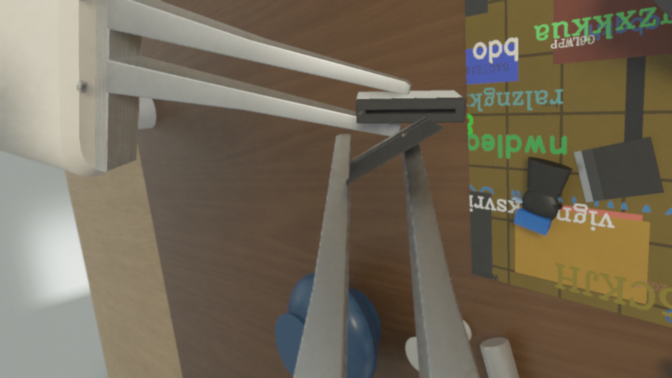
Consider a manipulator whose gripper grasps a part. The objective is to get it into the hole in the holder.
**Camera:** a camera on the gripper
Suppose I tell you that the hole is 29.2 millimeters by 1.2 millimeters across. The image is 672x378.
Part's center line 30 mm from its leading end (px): (391, 152)
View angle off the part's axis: 7 degrees
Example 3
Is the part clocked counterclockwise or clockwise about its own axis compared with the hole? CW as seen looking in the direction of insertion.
Counterclockwise
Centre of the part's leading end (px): (386, 139)
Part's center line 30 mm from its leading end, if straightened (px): (389, 163)
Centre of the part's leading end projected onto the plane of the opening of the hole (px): (386, 139)
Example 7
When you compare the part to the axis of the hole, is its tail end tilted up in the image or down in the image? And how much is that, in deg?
Up, 6 degrees
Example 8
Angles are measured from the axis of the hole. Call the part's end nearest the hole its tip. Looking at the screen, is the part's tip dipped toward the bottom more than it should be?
Yes
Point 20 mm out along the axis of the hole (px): (415, 122)
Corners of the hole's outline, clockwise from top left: (365, 110), (455, 109), (455, 113), (365, 114)
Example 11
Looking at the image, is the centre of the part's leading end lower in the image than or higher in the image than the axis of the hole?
Lower
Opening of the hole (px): (410, 111)
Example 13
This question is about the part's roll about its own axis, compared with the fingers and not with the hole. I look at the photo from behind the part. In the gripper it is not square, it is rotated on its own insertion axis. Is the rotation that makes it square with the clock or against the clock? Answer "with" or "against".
with
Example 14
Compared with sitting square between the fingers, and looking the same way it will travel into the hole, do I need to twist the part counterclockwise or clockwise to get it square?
clockwise
